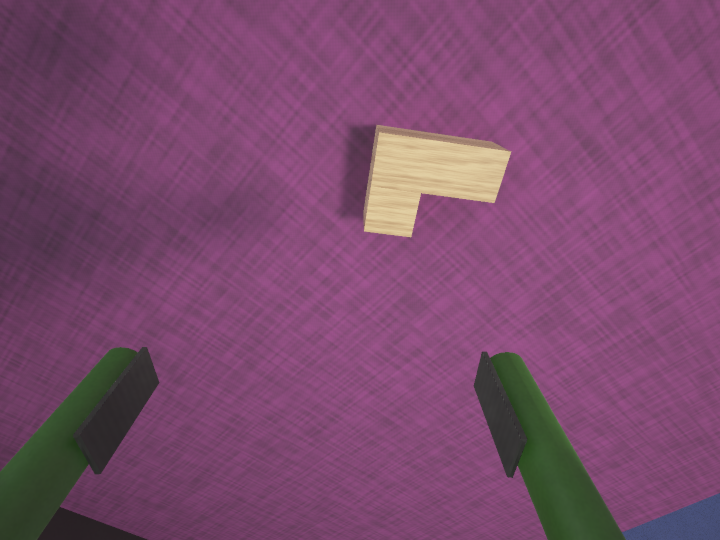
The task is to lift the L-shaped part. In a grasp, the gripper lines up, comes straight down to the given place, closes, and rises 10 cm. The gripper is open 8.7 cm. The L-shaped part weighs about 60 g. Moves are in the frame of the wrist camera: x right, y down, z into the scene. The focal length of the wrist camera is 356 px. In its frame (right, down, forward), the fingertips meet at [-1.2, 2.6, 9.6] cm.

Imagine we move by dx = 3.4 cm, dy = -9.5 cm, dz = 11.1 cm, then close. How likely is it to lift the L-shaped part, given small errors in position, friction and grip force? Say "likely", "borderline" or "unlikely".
unlikely

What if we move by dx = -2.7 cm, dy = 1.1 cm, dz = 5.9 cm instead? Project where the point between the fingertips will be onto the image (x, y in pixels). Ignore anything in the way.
[271, 356]

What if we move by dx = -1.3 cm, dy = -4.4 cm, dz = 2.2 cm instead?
[284, 217]

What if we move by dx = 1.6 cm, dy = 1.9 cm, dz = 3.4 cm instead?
[371, 393]

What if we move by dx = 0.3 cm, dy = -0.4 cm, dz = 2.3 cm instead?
[334, 334]

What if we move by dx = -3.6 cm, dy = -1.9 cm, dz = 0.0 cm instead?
[184, 296]

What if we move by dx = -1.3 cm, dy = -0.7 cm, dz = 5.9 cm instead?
[304, 312]

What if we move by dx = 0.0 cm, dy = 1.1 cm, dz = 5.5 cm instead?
[332, 358]

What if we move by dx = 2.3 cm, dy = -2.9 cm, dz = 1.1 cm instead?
[398, 260]
